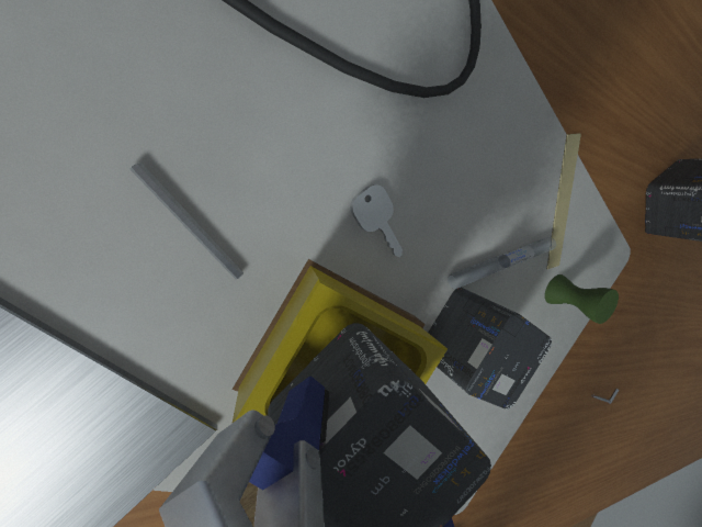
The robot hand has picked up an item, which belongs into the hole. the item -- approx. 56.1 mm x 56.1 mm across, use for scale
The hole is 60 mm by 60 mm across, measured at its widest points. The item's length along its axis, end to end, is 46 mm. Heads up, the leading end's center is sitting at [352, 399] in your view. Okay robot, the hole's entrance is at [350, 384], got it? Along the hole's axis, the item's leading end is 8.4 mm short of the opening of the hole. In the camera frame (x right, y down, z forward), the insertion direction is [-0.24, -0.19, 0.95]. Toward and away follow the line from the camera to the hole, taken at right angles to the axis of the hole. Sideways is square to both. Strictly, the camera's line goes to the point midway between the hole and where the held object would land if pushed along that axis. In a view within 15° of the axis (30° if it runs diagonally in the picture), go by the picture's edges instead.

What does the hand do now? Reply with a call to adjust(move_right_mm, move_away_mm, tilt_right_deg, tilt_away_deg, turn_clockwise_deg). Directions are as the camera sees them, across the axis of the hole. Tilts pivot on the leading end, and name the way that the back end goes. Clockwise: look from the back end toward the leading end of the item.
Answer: adjust(2.1, -1.8, 0, 0, -15)

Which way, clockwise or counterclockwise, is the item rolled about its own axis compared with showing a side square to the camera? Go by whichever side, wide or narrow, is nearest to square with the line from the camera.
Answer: counterclockwise
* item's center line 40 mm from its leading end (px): [382, 474]
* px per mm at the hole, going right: 2.1
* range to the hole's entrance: 15.3 cm
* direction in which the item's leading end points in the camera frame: [-0.24, -0.19, 0.95]
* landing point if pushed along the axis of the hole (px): [347, 389]
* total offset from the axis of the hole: 2.7 mm
